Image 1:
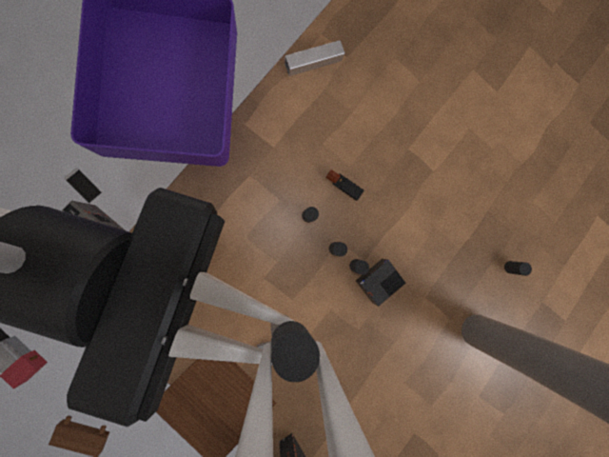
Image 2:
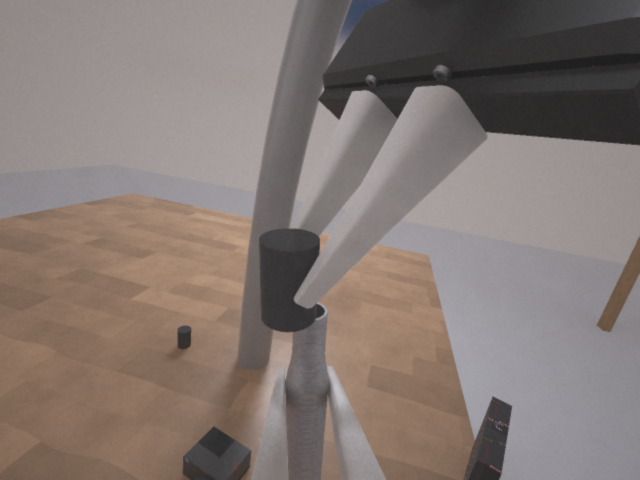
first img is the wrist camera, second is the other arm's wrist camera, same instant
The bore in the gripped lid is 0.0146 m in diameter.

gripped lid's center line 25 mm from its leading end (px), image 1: (295, 353)
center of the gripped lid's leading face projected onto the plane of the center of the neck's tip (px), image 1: (290, 341)
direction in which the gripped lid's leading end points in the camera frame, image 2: [-0.05, 0.92, 0.38]
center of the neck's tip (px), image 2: (310, 310)
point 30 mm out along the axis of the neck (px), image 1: (298, 380)
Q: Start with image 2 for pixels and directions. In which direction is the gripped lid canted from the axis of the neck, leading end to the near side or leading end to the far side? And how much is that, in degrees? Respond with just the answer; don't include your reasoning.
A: far side, 1 degree
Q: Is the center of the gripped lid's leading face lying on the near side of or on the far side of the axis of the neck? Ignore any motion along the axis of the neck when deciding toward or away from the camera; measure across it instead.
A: near side
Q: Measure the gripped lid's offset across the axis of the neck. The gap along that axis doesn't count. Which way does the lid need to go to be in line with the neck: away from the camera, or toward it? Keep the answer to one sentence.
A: It needs to go away from the camera.
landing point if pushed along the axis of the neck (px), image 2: (288, 316)
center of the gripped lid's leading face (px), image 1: (290, 341)
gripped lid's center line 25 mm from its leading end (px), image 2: (289, 250)
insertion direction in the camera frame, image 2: [-0.05, 0.93, 0.36]
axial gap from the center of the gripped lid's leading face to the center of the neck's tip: 0.3 mm
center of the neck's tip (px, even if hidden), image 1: (292, 359)
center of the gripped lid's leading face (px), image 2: (288, 315)
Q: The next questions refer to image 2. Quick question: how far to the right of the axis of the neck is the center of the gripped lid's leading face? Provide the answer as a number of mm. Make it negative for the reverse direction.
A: -7.8
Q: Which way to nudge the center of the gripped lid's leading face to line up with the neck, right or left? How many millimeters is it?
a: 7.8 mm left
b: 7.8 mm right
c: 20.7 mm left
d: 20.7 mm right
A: b
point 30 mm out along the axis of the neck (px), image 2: (314, 233)
